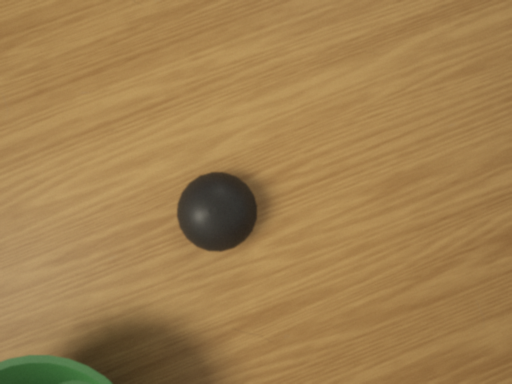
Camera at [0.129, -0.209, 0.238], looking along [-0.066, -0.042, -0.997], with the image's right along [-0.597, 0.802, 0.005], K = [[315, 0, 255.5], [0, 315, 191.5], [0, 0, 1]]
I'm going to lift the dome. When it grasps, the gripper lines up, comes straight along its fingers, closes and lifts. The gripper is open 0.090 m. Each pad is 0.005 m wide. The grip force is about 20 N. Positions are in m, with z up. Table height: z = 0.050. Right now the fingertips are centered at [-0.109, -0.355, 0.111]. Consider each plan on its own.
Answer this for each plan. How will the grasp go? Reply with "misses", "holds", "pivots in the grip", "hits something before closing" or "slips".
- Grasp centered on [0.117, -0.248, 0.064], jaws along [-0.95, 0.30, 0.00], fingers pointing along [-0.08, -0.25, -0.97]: misses
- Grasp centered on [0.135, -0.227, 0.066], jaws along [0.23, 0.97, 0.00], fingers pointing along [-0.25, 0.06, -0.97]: slips
